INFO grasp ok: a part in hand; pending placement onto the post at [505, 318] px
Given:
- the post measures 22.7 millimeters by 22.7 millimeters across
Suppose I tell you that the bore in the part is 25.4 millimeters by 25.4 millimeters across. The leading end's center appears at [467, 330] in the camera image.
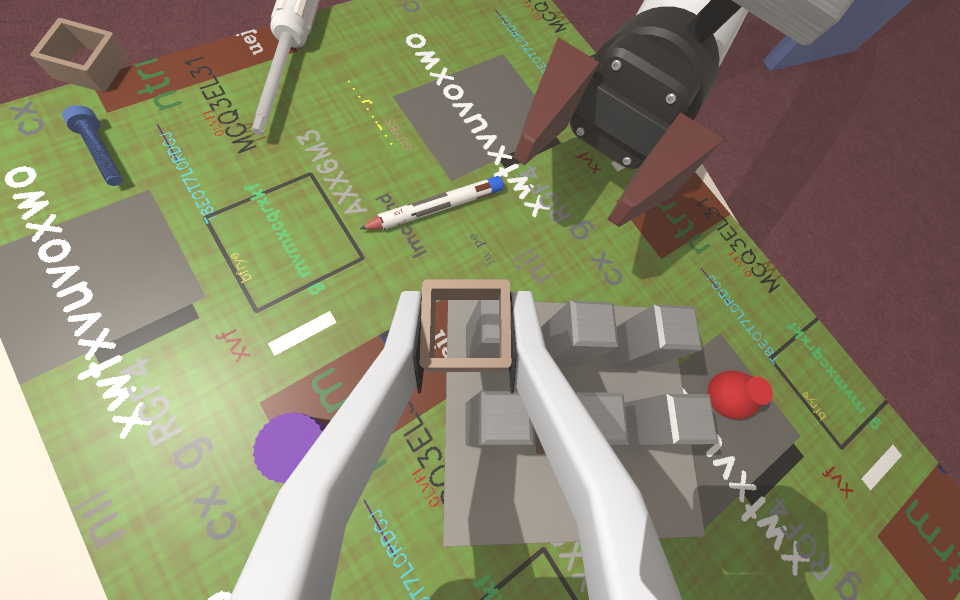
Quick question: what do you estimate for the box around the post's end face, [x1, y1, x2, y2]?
[485, 298, 525, 338]
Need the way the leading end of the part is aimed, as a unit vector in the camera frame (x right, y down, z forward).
[0.00, 0.25, 0.97]
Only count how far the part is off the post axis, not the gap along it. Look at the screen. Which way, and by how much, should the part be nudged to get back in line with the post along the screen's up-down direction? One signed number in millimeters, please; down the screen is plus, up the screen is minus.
-13.3 mm
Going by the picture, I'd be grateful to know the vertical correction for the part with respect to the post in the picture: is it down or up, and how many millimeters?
Up, 13.3 mm
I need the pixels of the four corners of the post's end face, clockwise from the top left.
[485, 298], [524, 300], [525, 338], [486, 337]
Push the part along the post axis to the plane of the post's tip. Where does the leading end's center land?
[459, 344]
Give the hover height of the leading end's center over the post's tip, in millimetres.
24.8 mm
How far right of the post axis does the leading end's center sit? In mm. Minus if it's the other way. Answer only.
-21.3
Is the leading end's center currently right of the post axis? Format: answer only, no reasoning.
No
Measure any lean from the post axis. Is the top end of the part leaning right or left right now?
Left
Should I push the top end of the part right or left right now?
Right
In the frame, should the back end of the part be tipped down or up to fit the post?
up
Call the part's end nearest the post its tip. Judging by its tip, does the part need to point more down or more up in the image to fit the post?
down
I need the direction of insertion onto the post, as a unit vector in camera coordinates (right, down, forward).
[-0.16, 0.32, 0.93]
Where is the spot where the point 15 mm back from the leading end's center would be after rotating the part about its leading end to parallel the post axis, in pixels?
[472, 320]
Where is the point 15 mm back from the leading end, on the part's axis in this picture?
[465, 323]
